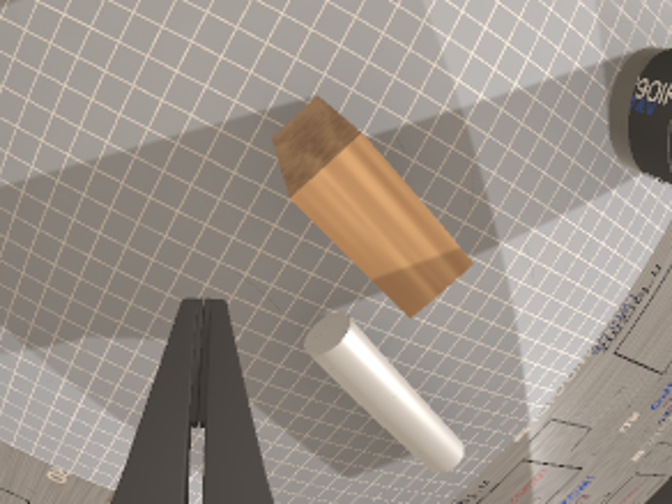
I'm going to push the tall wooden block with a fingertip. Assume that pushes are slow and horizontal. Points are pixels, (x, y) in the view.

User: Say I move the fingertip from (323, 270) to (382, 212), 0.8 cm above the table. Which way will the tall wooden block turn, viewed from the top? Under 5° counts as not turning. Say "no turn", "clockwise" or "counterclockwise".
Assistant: counterclockwise
